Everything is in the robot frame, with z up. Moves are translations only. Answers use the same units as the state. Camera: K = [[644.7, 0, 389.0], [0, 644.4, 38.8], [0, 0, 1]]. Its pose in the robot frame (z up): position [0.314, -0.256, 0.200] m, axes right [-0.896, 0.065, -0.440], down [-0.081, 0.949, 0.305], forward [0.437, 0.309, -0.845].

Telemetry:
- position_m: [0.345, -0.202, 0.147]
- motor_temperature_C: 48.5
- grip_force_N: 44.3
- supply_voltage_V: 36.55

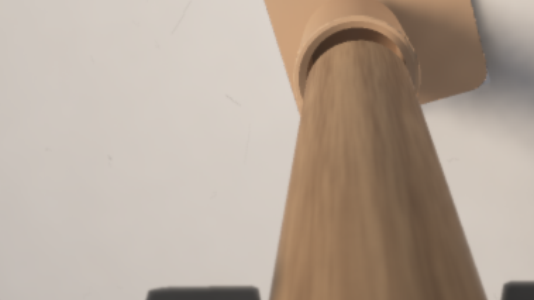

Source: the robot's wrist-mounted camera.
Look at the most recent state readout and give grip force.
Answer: 44.3 N
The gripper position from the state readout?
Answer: [0.345, -0.202, 0.147]
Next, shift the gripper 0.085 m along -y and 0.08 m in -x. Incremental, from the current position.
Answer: [-0.080, -0.085, 0.000]
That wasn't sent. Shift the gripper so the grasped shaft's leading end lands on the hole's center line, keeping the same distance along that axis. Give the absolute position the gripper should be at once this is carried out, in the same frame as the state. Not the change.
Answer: [0.345, -0.202, 0.147]
